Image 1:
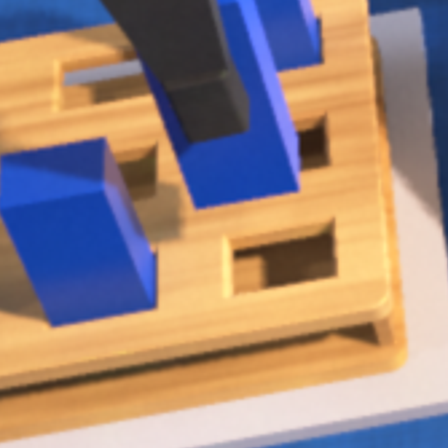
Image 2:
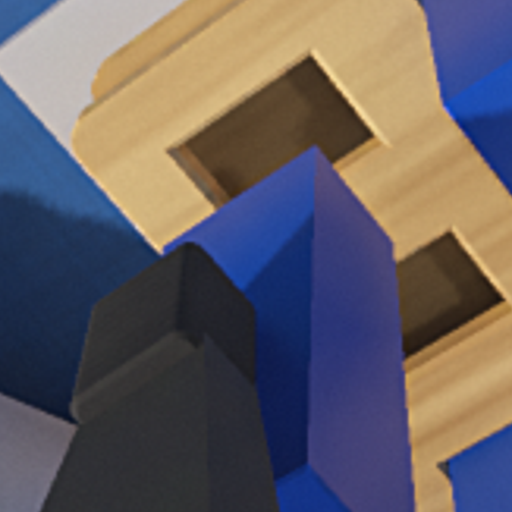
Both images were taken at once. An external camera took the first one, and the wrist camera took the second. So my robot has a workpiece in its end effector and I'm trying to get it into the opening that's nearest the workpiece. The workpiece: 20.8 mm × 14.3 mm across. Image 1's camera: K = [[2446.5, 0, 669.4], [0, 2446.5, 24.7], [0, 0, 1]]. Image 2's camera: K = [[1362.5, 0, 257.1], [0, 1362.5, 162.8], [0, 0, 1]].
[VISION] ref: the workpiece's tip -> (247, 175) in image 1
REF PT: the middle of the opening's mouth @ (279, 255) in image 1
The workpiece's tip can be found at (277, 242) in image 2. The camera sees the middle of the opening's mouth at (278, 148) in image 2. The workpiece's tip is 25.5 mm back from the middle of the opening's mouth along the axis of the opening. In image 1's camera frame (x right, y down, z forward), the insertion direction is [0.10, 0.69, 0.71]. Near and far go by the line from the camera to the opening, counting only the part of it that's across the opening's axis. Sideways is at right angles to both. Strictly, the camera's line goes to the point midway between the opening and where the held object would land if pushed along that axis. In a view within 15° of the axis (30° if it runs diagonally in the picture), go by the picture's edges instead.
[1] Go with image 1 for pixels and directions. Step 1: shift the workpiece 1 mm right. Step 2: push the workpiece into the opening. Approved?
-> Yes. It's already straight, so go ahead.
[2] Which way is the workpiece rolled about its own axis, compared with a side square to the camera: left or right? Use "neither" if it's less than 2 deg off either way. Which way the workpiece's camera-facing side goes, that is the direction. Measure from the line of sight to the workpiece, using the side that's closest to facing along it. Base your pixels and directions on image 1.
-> Left
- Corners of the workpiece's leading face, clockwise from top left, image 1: (194, 157), (297, 139), (300, 193), (195, 211)
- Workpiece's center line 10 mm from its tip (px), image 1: (235, 142)
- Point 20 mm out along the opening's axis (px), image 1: (258, 192)
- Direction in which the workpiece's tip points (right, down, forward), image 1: [0.10, 0.69, 0.71]
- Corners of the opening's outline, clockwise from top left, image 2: (174, 151), (311, 56), (382, 146), (247, 235)
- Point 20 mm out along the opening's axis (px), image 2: (272, 223)
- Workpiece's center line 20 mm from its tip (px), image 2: (270, 342)
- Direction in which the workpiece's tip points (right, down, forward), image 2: [0.05, -0.43, 0.90]
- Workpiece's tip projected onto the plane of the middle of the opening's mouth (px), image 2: (284, 145)
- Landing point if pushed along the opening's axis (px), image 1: (274, 255)
